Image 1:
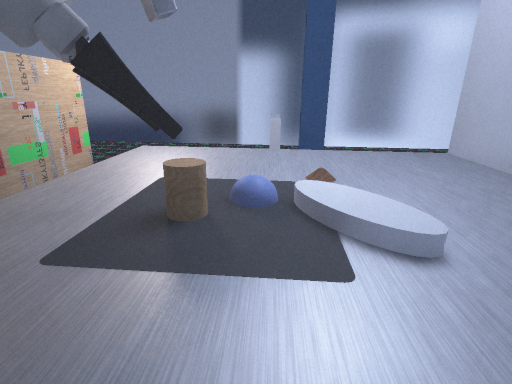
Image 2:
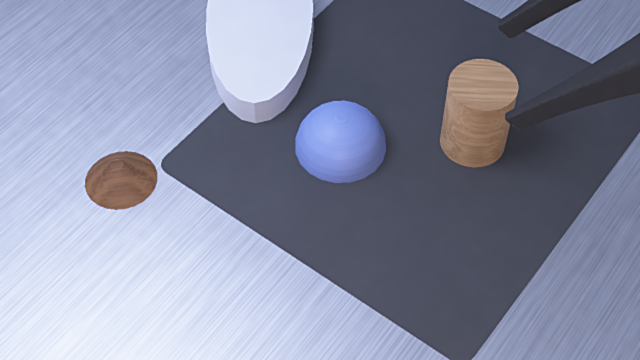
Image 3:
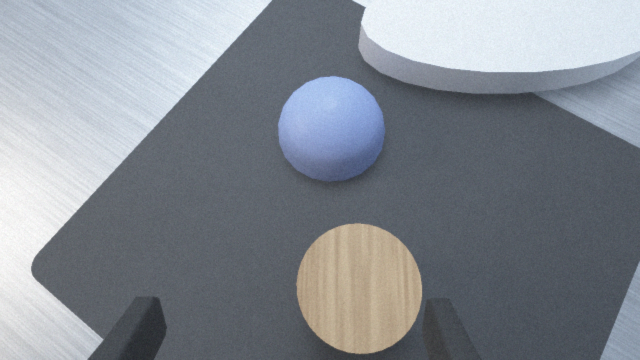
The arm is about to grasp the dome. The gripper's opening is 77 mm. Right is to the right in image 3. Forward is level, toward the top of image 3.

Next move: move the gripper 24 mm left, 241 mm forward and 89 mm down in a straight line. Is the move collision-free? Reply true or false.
true
